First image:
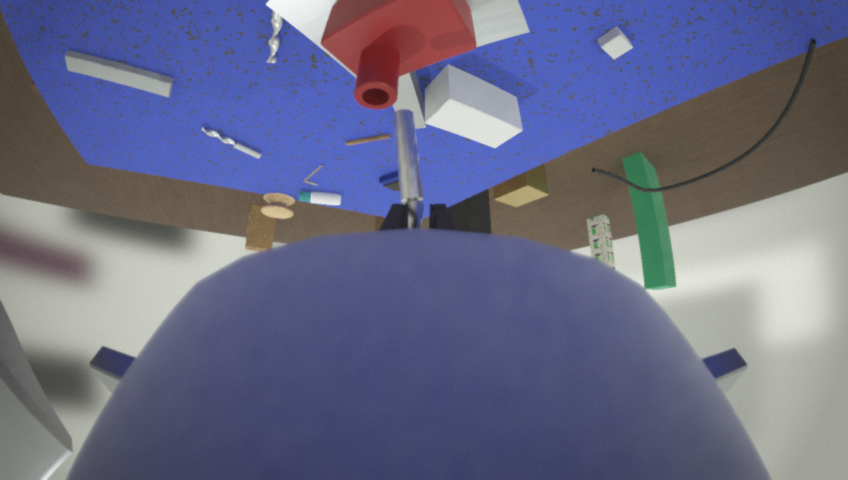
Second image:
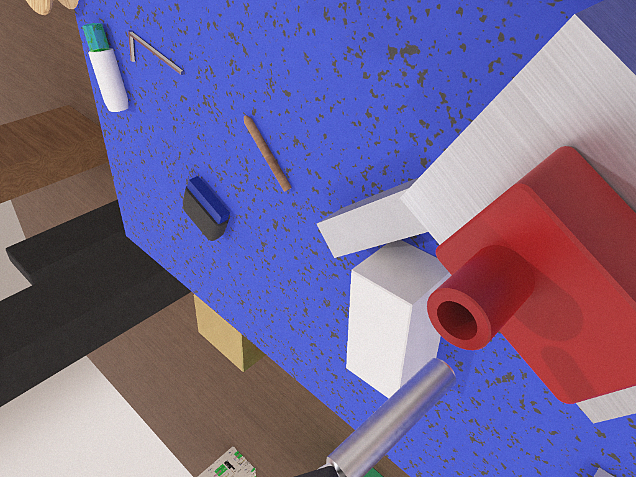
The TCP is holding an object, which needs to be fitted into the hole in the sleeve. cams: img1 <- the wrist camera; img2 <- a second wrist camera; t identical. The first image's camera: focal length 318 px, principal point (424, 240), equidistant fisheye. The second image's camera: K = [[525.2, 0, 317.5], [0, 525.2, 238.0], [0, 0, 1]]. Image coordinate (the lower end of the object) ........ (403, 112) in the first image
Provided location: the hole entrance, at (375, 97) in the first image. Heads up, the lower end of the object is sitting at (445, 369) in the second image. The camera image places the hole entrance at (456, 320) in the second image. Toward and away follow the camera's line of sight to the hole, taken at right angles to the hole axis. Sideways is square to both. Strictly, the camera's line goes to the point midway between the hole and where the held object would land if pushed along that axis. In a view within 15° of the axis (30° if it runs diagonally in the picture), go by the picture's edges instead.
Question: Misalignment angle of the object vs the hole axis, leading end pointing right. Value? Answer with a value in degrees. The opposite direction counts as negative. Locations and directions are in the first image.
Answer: -8
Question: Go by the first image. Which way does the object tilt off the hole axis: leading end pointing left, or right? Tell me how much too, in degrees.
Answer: Left, 8°
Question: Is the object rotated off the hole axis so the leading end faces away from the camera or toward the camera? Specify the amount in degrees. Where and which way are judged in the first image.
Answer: Toward, 10°
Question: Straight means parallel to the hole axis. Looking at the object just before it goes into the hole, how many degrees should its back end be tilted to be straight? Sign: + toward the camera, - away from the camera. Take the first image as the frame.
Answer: +10°
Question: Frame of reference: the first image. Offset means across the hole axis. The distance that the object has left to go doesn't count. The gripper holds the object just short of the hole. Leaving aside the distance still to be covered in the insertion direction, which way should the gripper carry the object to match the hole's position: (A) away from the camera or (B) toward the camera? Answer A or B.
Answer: B
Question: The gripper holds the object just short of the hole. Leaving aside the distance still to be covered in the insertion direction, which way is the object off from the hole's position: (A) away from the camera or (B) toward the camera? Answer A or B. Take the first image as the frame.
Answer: A
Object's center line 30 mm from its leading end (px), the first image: (412, 200)
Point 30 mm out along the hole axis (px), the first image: (368, 176)
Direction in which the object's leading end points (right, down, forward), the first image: [-0.11, -0.99, 0.06]
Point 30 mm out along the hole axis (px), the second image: (363, 414)
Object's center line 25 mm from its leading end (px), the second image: (358, 454)
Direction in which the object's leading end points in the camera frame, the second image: [0.75, -0.53, 0.40]
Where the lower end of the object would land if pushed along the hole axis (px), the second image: (457, 356)
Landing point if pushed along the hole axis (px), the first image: (403, 101)
